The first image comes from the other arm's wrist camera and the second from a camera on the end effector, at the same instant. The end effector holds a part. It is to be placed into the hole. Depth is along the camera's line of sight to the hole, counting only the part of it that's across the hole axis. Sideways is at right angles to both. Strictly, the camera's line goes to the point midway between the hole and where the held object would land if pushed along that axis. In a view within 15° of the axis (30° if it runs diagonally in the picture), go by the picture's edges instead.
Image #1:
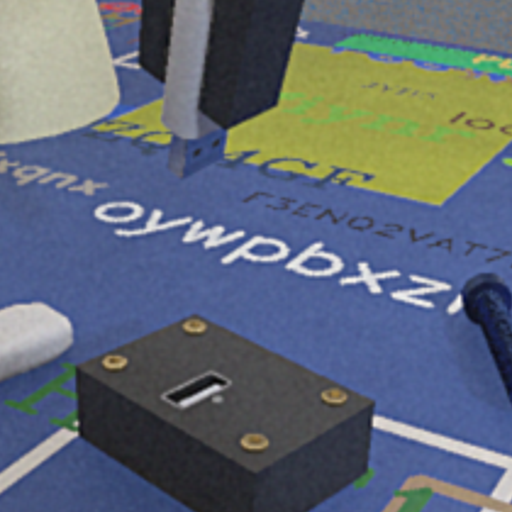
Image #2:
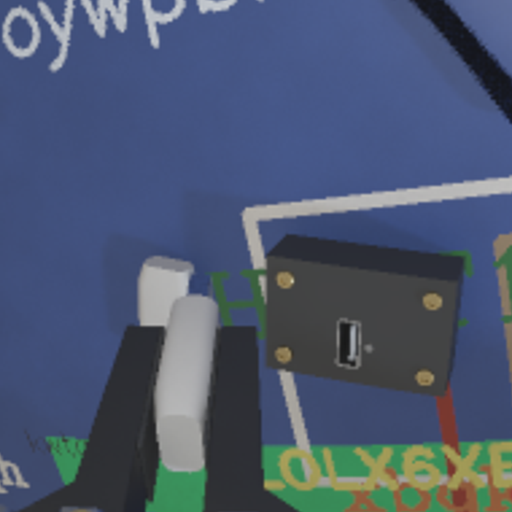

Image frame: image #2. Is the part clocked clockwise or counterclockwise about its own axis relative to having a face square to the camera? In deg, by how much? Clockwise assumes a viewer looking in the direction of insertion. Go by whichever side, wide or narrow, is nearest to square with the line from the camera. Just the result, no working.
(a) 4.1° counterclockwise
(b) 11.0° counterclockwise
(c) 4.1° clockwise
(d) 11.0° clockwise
b
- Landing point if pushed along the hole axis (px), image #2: (255, 245)
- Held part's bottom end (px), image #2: (202, 296)
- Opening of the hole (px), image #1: (196, 389)

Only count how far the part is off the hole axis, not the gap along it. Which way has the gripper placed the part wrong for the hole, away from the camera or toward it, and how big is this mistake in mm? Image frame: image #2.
Toward the camera, 6.7 mm.

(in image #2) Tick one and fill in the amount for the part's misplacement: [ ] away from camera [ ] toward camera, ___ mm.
Toward camera, 6.7 mm
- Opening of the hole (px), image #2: (348, 344)
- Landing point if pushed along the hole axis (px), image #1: (194, 305)
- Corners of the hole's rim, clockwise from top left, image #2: (340, 320), (359, 323), (357, 366), (338, 363)
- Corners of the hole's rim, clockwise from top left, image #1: (163, 396), (211, 373), (230, 383), (181, 407)

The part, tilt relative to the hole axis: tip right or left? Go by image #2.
Left
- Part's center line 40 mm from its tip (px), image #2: (183, 424)
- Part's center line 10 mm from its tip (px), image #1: (201, 125)
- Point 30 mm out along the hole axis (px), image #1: (199, 243)
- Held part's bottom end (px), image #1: (195, 163)

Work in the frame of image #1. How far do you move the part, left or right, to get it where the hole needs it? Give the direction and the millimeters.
0.8 mm right

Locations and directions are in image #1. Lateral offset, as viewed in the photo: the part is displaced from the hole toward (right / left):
Left

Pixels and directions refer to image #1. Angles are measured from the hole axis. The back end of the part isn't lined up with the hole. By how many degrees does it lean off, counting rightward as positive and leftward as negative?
+6.4°

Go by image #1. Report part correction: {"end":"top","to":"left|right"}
{"end":"top","to":"left"}
